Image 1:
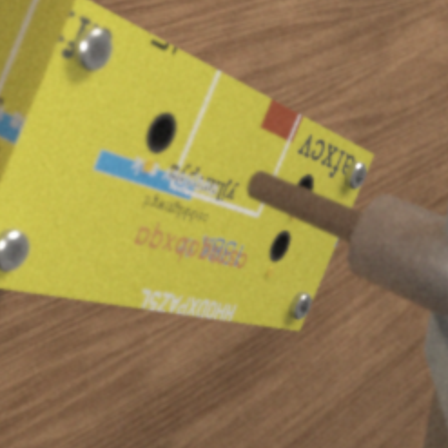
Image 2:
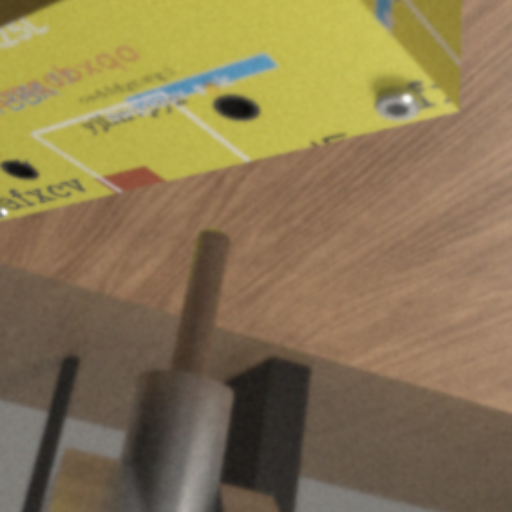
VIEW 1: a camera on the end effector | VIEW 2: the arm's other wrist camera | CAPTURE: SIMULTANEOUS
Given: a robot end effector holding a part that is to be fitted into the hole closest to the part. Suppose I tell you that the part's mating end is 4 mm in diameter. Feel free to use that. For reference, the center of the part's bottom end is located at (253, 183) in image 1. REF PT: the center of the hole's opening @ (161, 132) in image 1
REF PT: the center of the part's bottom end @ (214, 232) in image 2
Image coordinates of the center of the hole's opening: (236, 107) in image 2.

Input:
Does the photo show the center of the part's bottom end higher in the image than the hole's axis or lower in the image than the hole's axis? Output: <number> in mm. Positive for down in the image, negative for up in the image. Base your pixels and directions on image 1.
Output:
1.3
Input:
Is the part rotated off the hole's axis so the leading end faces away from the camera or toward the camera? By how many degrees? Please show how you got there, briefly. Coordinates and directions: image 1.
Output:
Leading end at (253, 183)
20 mm back along its center line: (387, 241)
If it were straight, that would be at (387, 241)
The difference has a component of 0.0 px toward the camera
At about 3.56 px/mm, that's 0.0 / 3.56 = 0.0 mm
Its rear end leans asin(0.0 / 20) = 0° that way
Final answer: 0 degrees
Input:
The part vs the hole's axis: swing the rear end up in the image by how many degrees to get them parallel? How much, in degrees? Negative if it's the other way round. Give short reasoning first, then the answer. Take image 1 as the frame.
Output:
Leading end at (253, 183)
20 mm back along its center line: (387, 241)
If it were straight, that would be at (387, 241)
The difference has a component of 0.0 px up in the image
At about 8.56 px/mm, that's 0.0 / 8.56 = 0.0 mm
Its rear end leans asin(0.0 / 20) = 0° that way
Final answer: 0
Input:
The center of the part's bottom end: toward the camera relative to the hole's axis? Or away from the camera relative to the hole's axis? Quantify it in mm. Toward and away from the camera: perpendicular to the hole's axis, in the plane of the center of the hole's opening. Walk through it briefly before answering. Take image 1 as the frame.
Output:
Image 1: leading end at (253, 183), hole at (161, 132)
Image 2: leading end at (214, 232), hole at (236, 107)
Let g be the gap along the axis, d the offset away from image 1's camera, and s the offset downward in image 1
s ≈ 1.3 mm
In image 1 it looks 13.8 mm out along the axis: 0.78 g + 0.63 d = 13.8
In image 2 it looks 0.2 mm across the axis (right is positive): -0.73 d - 0.68 s = 0.2
Solving: g = 18.9 mm, d = -1.5 mm
Final answer: Toward, 1.5 mm
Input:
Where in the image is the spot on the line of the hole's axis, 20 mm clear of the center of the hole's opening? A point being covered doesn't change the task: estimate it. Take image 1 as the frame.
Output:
(269, 178)
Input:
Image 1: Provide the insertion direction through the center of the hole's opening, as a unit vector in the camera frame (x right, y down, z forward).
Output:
[-0.69, -0.30, 0.66]
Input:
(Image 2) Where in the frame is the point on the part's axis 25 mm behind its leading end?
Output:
(172, 454)
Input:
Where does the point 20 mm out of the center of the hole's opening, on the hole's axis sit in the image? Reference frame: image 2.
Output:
(209, 246)
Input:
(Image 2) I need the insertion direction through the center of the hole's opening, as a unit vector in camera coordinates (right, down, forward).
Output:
[0.16, -0.82, 0.55]
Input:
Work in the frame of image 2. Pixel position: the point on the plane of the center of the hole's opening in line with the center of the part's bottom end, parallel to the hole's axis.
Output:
(240, 100)
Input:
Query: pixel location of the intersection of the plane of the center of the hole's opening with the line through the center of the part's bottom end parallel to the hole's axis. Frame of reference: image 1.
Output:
(151, 138)
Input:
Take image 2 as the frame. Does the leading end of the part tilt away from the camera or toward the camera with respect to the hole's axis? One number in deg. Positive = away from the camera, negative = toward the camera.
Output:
0
